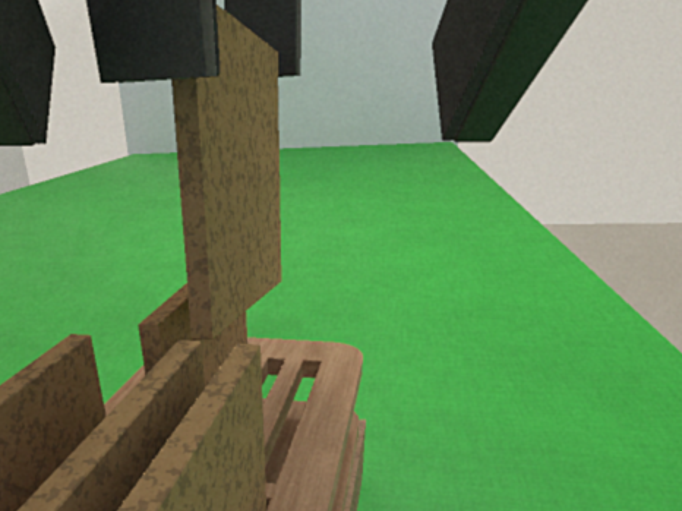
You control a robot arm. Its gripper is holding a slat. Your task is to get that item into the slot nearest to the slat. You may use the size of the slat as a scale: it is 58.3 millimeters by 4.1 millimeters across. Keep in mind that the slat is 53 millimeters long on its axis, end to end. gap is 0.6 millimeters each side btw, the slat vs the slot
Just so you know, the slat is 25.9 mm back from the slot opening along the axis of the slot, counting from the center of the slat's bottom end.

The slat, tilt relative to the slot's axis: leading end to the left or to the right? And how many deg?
0°
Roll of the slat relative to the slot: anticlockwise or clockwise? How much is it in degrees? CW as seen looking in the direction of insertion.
0°
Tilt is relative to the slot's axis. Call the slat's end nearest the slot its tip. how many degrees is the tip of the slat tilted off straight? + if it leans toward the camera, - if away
+7°
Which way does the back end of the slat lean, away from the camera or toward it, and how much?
Away from the camera, 7 degrees.
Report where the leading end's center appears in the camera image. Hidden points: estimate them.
[245, 305]
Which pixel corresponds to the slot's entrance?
[250, 406]
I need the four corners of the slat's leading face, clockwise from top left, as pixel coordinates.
[191, 338], [266, 282], [281, 282], [212, 339]
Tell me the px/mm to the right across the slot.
4.1
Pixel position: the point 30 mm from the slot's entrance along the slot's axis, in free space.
[244, 287]
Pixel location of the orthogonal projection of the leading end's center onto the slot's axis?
[245, 305]
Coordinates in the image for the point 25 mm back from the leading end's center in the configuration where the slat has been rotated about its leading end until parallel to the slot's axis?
[239, 185]
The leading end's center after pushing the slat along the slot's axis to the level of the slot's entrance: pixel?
[250, 406]
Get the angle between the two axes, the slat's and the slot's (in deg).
7
